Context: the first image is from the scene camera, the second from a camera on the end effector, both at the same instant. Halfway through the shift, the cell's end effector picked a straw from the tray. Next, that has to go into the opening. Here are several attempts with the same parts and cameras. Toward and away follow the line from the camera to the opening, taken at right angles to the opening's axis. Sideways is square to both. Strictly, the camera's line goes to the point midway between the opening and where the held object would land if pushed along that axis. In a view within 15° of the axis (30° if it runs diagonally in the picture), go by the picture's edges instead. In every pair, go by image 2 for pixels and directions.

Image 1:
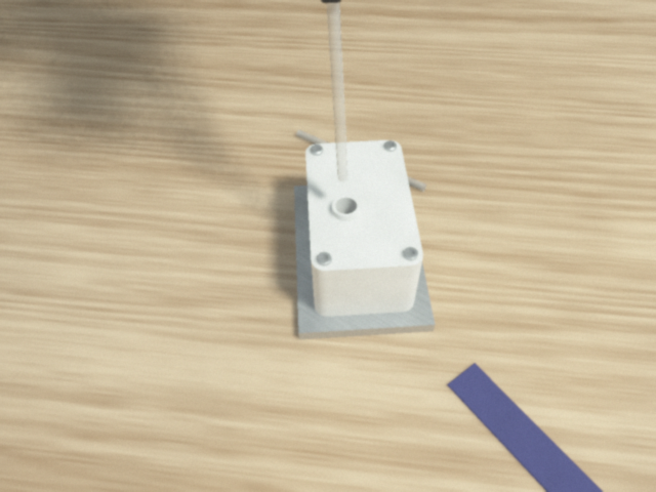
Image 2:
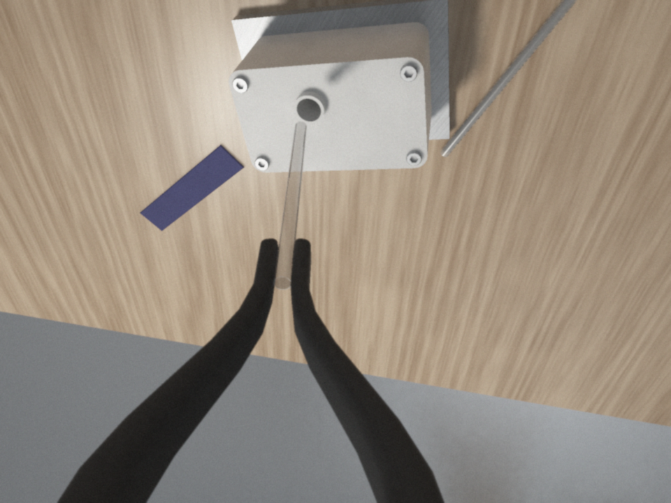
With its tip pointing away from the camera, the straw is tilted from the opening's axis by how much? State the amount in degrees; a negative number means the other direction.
7.6
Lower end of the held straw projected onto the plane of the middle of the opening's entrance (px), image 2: [310, 106]
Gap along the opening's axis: 16.6 mm

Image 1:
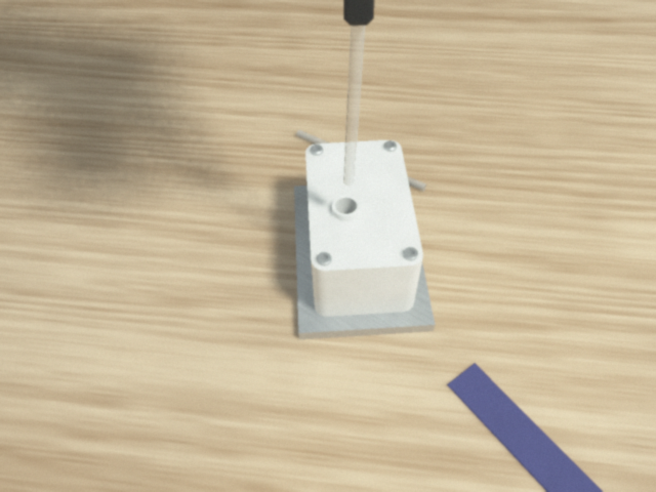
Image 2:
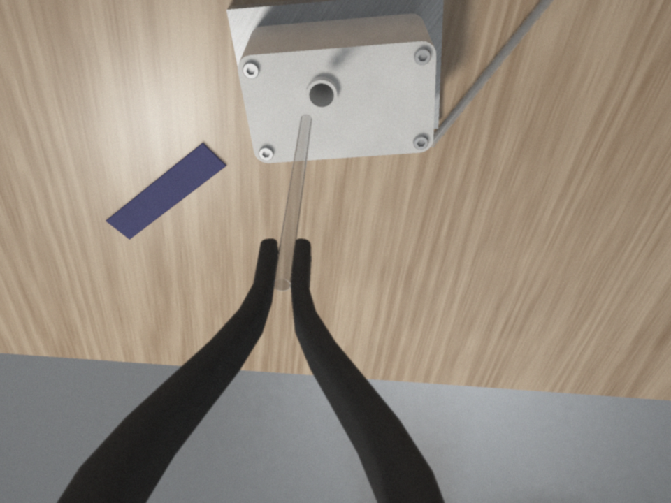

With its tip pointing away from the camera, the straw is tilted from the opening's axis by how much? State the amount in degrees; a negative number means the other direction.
-1.8
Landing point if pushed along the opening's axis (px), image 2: [308, 97]
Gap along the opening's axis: 20.7 mm
